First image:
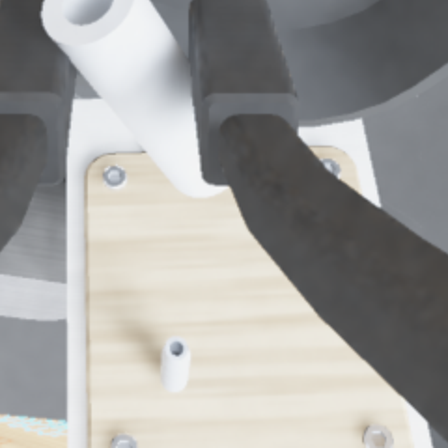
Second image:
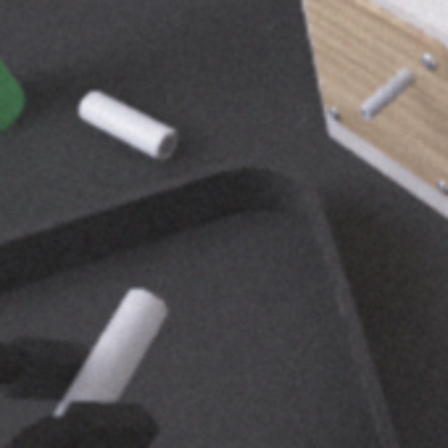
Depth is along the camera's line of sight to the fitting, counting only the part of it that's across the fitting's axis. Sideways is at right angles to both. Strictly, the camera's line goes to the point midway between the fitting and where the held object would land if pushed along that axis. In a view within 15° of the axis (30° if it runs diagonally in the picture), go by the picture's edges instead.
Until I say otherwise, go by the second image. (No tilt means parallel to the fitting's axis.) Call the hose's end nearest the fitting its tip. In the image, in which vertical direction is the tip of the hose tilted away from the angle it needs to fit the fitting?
Up

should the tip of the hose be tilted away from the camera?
no

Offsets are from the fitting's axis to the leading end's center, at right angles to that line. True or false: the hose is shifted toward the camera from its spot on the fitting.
False
